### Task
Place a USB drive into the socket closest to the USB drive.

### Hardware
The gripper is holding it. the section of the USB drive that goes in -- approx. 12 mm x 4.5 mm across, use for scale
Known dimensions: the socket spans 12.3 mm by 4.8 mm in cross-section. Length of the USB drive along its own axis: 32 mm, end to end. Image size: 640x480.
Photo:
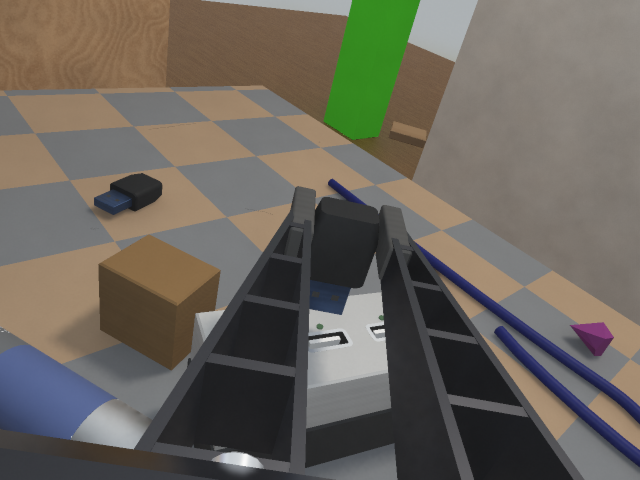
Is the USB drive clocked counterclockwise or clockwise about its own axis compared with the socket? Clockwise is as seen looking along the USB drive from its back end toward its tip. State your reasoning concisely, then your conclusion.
Across its tip, its midline runs from (299, 302) to (341, 310)
Matched to the socket, that would run from (300, 308) to (339, 304)
So it's rolled about 24° clockwise
Answer: Clockwise
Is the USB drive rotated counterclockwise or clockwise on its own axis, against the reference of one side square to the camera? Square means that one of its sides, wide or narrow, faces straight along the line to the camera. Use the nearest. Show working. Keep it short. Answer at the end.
Across its tip, its midline runs from (299, 302) to (341, 310)
Square to the camera, that would run from (300, 300) to (341, 312)
So it's rolled about 10° counterclockwise
Answer: Counterclockwise
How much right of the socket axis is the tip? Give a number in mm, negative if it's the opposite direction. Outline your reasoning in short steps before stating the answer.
Tip at (320, 306), socket at (326, 340)
Gap along the axis ≈ 8.9 mm
Pushed straight in, it lands at (313, 329)
Its miss has a component of 15.6 px left
Scale that way ≈ 3.52 px/mm
Offset = 15.6 / 3.52 = 4.4 mm
Answer: -4.4
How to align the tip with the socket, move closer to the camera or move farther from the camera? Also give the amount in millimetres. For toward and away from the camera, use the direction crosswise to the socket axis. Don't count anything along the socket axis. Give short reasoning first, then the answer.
Tip at (320, 306), socket at (326, 340)
Gap along the axis ≈ 8.9 mm
Pushed straight in, it lands at (313, 329)
Its miss has a component of 6.2 px farther from the camera
Scale that way ≈ 2.44 px/mm
Offset = 6.2 / 2.44 = 2.5 mm
Answer: Closer, 2.5 mm
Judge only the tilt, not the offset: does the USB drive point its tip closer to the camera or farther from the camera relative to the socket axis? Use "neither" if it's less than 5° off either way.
neither
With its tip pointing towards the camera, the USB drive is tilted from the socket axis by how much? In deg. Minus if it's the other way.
0
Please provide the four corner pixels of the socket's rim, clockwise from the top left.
(303, 336), (342, 331), (349, 343), (310, 349)
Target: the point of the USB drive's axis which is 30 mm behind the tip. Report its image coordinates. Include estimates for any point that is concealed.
(348, 215)
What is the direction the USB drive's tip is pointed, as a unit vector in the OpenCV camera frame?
[-0.23, 0.81, 0.53]
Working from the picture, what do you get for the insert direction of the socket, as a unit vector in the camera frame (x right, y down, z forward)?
[-0.22, 0.81, 0.54]
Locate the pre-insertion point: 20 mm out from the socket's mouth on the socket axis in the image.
(344, 286)
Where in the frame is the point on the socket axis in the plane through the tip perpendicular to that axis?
(334, 317)
